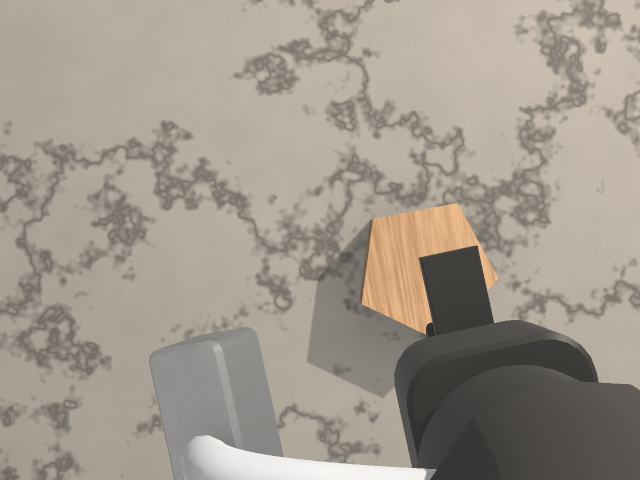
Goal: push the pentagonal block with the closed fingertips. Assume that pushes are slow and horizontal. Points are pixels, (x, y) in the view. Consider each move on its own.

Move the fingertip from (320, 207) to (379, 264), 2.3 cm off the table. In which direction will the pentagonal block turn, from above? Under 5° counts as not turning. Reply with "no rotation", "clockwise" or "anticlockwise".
anticlockwise

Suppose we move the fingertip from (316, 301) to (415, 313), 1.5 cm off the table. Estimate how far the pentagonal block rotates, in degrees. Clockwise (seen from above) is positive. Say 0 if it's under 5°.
-32

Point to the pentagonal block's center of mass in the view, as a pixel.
(422, 268)

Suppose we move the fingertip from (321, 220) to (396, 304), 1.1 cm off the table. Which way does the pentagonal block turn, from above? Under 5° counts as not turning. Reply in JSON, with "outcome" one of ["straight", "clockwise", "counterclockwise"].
{"outcome": "counterclockwise"}

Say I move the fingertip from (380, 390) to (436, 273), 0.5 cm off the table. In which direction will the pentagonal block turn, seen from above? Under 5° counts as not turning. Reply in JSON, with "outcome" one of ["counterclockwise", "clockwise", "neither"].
{"outcome": "counterclockwise"}
